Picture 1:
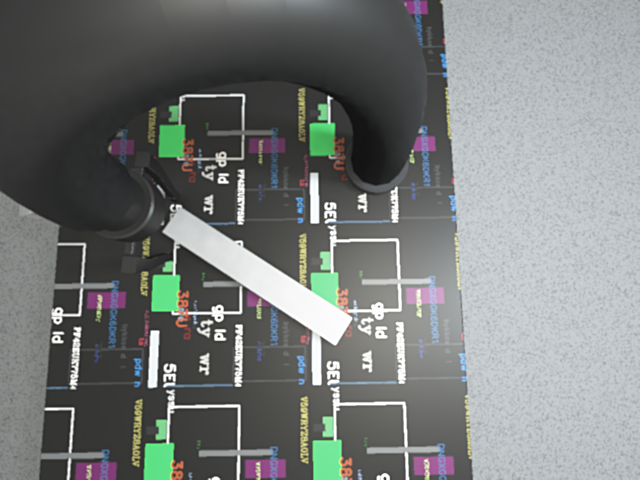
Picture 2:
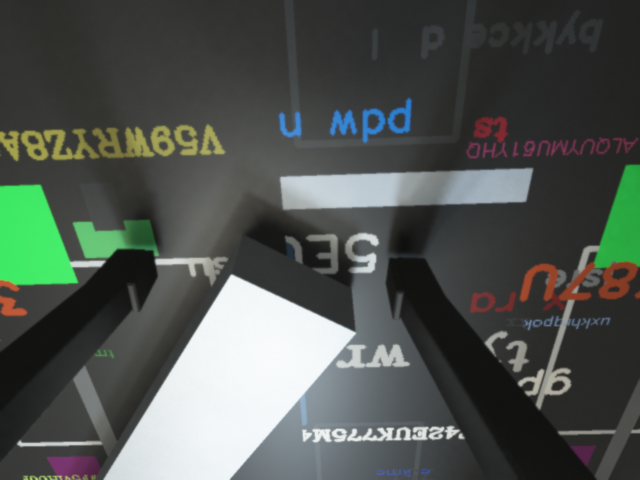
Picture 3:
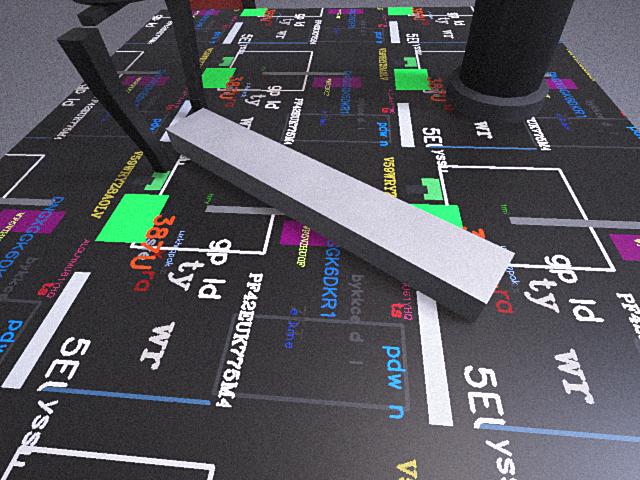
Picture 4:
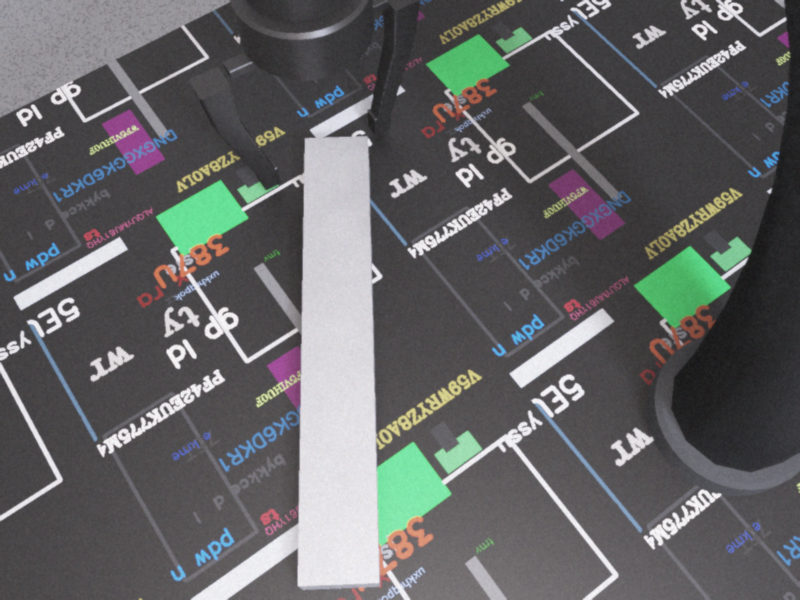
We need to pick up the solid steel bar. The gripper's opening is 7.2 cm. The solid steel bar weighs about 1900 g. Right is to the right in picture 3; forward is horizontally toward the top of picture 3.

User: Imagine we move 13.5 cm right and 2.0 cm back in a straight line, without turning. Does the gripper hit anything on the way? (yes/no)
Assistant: yes
